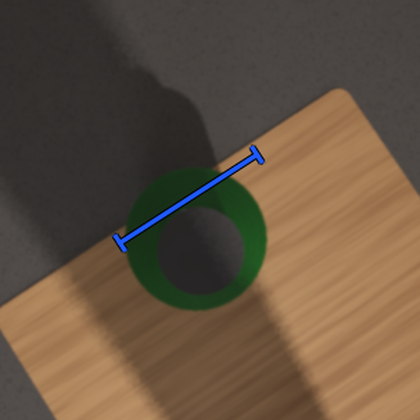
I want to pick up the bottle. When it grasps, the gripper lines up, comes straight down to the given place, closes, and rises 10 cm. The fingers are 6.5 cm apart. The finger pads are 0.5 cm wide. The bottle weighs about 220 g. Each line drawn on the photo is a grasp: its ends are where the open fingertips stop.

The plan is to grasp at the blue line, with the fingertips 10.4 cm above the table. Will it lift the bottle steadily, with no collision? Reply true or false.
false
